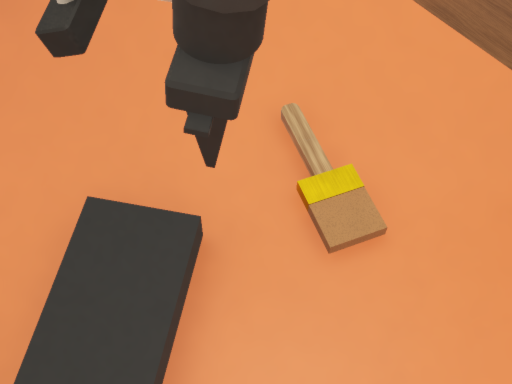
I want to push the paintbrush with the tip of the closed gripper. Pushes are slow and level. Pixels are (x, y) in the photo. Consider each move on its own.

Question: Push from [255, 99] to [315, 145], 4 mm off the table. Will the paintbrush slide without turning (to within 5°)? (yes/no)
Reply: no

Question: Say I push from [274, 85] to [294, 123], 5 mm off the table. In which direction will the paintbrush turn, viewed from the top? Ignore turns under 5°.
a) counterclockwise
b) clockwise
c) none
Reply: c

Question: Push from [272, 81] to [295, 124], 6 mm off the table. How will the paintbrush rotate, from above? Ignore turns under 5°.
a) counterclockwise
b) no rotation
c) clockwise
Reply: b

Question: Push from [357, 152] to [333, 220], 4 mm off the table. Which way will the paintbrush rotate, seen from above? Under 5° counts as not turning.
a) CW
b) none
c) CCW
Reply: a

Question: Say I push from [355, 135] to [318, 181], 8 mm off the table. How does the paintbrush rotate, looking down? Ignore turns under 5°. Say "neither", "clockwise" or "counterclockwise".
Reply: counterclockwise

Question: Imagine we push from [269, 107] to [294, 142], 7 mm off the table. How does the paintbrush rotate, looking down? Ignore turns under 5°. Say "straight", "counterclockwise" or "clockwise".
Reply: straight

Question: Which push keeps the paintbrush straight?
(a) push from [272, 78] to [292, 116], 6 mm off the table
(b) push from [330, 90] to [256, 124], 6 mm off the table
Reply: (a)

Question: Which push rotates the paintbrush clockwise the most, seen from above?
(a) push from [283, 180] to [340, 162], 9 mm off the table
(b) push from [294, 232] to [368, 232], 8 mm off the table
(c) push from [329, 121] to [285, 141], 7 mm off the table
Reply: (a)

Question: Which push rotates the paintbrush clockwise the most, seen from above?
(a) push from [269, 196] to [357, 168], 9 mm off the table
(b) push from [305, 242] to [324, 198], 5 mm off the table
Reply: (a)
